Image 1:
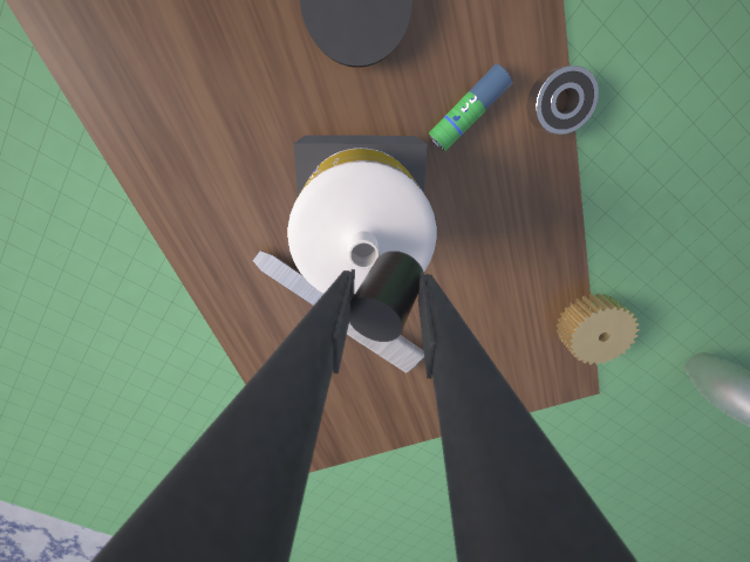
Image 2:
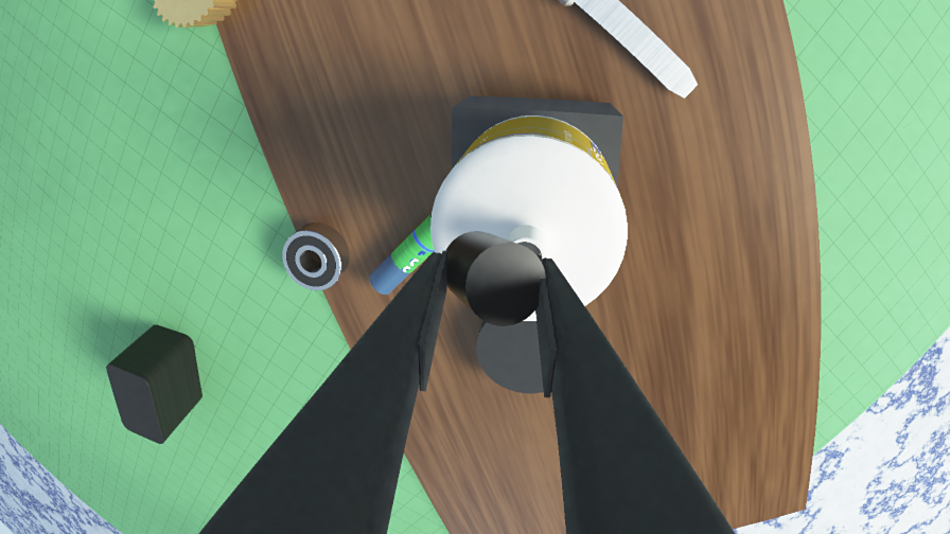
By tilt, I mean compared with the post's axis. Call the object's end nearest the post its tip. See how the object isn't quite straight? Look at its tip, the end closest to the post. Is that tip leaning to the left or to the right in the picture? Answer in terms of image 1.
Right
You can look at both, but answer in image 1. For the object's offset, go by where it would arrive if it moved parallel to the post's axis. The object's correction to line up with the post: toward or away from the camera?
Toward
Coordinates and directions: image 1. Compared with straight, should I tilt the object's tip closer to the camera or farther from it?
Farther from the camera.
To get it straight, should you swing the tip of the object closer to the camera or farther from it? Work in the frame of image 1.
farther
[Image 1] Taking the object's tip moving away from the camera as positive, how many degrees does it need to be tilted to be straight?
11°
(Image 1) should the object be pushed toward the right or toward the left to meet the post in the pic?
toward the left
